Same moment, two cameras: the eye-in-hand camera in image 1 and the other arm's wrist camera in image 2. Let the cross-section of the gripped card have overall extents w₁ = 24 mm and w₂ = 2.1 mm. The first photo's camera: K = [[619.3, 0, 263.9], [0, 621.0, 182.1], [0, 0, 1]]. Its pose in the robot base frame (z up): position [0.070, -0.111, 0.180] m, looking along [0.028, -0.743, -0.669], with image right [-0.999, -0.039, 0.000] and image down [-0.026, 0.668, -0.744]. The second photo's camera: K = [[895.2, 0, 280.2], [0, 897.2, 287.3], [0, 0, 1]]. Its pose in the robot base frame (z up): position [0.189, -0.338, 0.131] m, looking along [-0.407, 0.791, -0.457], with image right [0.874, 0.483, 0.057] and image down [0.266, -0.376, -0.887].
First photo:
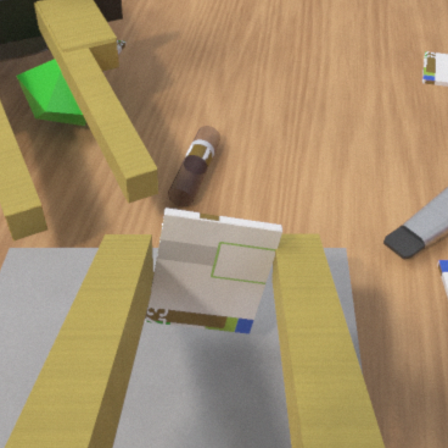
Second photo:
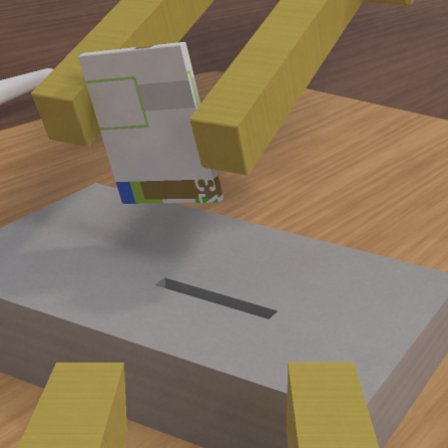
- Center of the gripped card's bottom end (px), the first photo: (198, 325)
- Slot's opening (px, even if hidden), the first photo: (135, 312)
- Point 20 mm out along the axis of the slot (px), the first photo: (124, 261)
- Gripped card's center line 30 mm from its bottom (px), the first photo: (222, 226)
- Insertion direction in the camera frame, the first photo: [0.00, 0.74, 0.67]
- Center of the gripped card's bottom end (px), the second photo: (171, 201)
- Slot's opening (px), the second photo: (215, 297)
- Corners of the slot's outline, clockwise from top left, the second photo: (154, 285), (165, 277), (278, 310), (269, 319)
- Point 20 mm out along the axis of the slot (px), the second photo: (217, 202)
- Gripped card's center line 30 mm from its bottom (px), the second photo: (133, 59)
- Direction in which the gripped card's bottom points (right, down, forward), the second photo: [0.20, 0.87, 0.45]
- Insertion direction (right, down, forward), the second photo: [-0.06, 0.89, 0.46]
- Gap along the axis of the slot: 12.0 mm
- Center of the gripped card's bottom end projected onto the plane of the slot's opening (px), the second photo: (171, 253)
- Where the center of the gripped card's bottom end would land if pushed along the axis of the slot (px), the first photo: (201, 354)

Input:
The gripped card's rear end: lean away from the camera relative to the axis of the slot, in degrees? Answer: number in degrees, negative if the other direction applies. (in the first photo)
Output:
3

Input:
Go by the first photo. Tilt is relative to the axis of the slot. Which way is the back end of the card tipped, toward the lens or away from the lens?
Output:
Away from the lens

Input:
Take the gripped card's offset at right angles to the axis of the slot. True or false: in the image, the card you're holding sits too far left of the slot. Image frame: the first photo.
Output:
False

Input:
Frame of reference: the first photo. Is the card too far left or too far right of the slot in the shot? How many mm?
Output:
Right, 14.2 mm

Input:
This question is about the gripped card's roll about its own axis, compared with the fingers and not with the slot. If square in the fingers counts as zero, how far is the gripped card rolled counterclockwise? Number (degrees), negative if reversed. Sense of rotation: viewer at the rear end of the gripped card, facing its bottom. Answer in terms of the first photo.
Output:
1

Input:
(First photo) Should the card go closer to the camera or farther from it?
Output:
Farther

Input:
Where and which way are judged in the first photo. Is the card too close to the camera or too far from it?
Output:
Too close

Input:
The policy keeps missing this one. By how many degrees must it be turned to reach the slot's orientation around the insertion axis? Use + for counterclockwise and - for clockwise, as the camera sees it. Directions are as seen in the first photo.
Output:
-2°

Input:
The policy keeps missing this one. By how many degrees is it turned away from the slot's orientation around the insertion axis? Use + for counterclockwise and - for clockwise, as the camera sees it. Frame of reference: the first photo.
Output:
2°

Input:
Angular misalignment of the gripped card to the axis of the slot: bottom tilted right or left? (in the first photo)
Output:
Left

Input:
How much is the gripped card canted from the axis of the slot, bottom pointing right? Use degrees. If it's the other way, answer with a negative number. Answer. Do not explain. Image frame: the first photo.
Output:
-14

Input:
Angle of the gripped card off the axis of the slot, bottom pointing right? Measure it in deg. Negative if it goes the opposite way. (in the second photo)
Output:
15

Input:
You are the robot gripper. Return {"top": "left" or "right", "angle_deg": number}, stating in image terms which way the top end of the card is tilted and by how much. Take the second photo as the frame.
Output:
{"top": "left", "angle_deg": 15}

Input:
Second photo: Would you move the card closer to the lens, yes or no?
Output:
Yes

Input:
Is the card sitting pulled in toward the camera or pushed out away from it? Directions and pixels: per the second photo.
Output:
Pushed out away from the camera, 19.9 mm.
